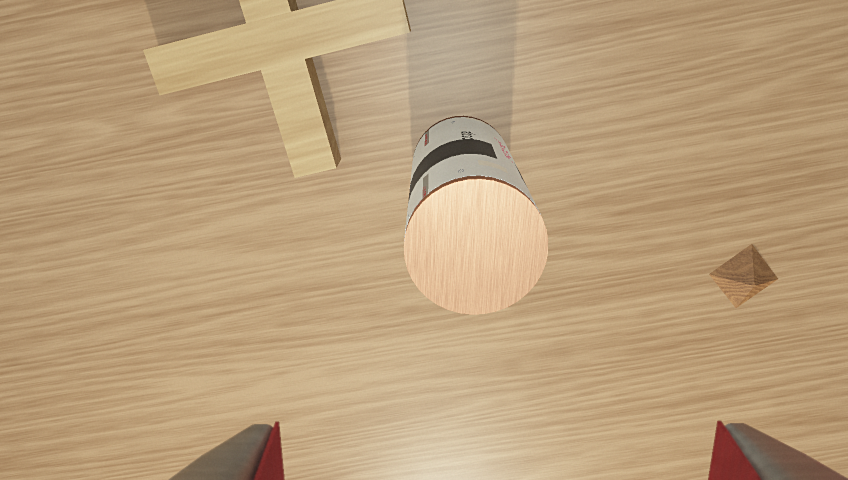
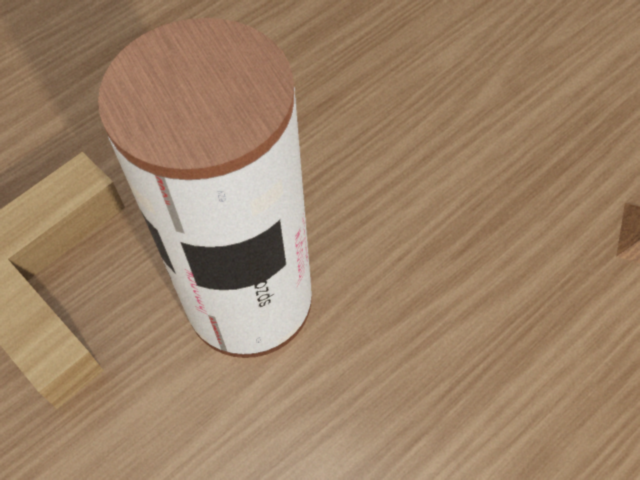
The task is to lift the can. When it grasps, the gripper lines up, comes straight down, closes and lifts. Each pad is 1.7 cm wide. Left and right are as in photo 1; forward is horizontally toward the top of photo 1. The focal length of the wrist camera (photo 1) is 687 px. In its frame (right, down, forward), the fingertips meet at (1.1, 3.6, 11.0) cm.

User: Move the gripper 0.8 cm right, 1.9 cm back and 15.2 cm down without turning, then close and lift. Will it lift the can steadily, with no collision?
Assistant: Yes
